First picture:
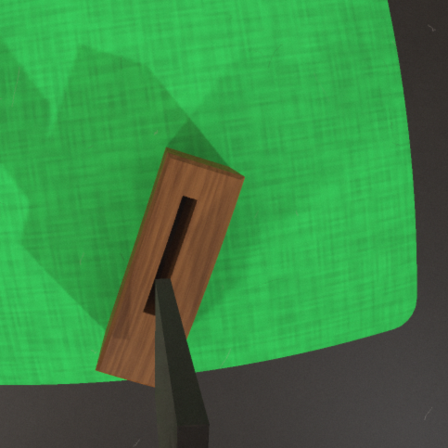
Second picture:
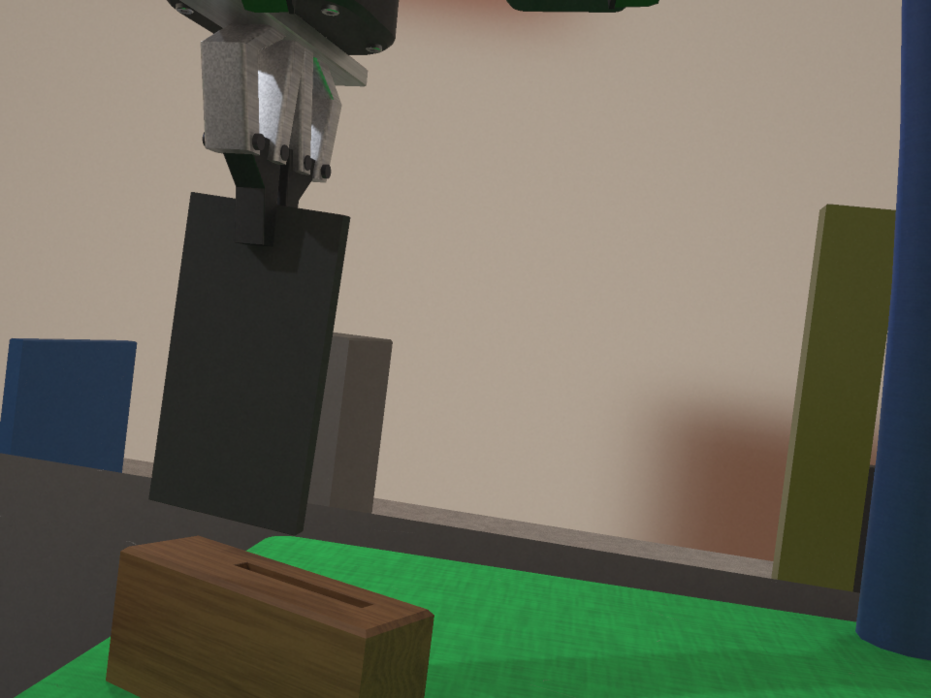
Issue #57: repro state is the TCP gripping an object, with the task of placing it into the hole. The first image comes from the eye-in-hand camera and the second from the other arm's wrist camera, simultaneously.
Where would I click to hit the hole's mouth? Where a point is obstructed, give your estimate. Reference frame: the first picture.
(169, 258)

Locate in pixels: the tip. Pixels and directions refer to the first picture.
(162, 341)

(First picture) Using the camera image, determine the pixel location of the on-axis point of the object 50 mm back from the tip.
(172, 410)

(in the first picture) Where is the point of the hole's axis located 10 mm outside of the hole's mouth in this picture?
(170, 265)

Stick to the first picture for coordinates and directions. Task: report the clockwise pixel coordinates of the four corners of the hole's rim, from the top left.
(182, 195), (197, 200), (156, 316), (142, 312)

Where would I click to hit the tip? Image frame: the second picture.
(224, 515)

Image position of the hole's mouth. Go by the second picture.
(301, 583)

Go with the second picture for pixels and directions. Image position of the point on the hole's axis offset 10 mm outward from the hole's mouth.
(305, 549)

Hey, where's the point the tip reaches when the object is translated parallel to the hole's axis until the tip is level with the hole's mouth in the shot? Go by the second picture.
(219, 564)

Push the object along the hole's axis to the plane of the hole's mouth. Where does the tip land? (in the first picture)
(162, 324)

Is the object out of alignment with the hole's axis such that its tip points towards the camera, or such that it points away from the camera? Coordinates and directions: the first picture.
Away

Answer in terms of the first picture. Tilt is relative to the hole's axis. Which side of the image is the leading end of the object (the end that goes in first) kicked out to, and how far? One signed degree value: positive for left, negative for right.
3°

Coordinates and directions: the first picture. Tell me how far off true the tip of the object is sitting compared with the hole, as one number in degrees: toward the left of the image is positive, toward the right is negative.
3°

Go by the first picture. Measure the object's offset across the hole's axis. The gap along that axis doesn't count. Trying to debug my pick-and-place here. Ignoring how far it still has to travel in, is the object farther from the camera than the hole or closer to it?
Farther

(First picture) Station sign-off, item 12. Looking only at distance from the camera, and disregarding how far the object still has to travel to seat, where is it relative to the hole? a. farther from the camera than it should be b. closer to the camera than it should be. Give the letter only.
a

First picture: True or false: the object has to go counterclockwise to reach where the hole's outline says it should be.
False.

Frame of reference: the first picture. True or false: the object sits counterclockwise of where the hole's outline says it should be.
True.

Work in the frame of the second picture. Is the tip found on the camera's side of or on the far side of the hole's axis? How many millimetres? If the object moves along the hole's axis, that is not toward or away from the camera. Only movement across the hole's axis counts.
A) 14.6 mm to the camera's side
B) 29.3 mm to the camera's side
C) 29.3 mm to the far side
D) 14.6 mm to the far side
D

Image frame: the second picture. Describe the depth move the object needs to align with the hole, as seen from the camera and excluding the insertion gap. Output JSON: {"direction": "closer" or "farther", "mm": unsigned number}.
{"direction": "closer", "mm": 14.6}

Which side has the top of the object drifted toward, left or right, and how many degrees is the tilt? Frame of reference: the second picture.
Right, 2°

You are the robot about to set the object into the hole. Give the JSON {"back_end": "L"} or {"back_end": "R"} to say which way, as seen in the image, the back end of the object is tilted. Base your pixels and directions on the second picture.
{"back_end": "R"}
